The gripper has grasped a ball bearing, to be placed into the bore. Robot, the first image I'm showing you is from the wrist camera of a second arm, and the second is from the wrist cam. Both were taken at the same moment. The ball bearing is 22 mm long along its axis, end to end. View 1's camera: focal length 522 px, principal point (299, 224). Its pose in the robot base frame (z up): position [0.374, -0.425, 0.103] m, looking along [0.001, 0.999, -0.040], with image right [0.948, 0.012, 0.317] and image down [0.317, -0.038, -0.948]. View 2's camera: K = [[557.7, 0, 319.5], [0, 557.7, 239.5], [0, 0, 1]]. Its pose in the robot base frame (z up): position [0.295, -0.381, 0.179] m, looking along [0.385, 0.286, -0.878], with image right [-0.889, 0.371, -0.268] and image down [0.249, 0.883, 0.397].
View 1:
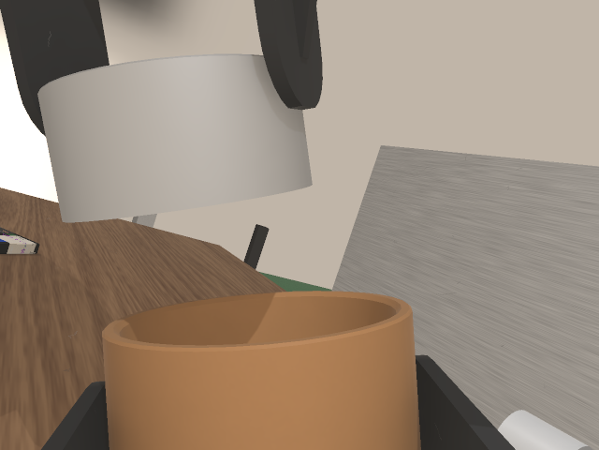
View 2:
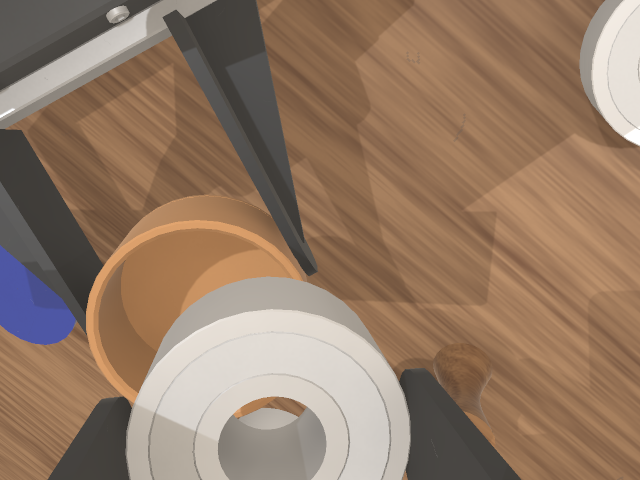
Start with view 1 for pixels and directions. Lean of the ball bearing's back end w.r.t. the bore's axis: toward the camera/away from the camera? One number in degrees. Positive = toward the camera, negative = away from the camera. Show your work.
If it were straight, the ball bearing would be seen about 93° from end-on
It's seen about 87° from end-on
Its back end leans 93 - 87 = 6° toward the camera, so its leading end points away from the camera
=> 6

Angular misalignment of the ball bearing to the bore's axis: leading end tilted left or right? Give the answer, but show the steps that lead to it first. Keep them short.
Leading end at (192, 200)
20 mm back along its center line: (175, 93)
If it were straight, that would be at (186, 95)
The difference has a component of 9.8 px left
At about 5.46 px/mm, that's 9.8 / 5.46 = 1.8 mm
Its back end leans asin(1.8 / 20) = 5° that way, so its leading end points right
=> Right

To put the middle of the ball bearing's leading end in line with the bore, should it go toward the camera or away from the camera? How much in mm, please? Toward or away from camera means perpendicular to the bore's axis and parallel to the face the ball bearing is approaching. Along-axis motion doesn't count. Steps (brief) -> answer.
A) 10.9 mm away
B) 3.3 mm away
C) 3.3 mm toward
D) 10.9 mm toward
View 1: leading end at (192, 200), bore at (260, 311)
View 2: leading end at (268, 388), bore at (202, 328)
Let g be the gap along the axis, d the offset away from view 1's camera, and s the offset to the right in view 1
s ≈ -10.8 mm
In view 1 it looks 21.6 mm out along the axis: 0.99 g + 0.16 d + 0.01 s = 21.6
In view 2 it looks 15.3 mm across the axis (right is positive): 0.71 d - 0.7 s = 15.3
Solving: g = 20.2 mm, d = 10.9 mm
=> D
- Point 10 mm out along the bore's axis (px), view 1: (256, 253)
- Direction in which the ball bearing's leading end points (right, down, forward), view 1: [0.14, 0.98, 0.12]
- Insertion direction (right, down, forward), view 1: [0.06, 1.00, 0.00]
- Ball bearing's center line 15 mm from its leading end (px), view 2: (271, 426)
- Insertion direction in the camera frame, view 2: [-0.10, -0.30, 0.95]
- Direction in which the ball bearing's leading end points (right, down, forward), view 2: [-0.12, -0.17, 0.98]
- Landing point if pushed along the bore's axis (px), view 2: (267, 340)
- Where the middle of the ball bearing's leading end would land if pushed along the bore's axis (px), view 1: (199, 307)
